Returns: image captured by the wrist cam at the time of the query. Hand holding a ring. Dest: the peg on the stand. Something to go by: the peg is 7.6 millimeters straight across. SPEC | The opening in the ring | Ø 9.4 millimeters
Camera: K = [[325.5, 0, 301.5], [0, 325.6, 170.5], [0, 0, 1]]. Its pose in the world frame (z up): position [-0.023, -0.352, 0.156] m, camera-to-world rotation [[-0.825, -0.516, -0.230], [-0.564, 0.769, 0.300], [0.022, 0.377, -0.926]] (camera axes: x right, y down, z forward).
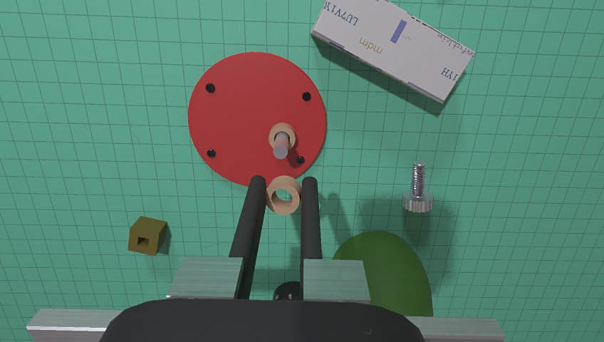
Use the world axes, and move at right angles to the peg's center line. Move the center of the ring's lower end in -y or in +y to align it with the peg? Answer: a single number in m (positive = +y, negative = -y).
-0.0062
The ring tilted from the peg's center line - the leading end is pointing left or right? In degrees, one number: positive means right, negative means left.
+10
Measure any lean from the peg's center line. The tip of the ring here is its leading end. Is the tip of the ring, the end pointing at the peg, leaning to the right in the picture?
Yes
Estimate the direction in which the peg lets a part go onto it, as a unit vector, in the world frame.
[0.00, 0.00, -1.00]
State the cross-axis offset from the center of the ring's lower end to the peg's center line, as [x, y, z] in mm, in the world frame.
[8.1, -6.2, 0.0]
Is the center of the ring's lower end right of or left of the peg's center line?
Right
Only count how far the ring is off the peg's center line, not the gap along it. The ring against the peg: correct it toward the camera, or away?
toward the camera
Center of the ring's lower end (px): [285, 191]
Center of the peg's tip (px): [280, 152]
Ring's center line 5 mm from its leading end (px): [283, 195]
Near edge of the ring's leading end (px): [287, 175]
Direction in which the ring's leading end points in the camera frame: [0.16, -0.35, 0.92]
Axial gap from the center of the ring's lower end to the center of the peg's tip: 0.0274 m
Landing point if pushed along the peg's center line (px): [286, 169]
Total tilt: 10°
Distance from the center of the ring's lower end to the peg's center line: 0.0101 m
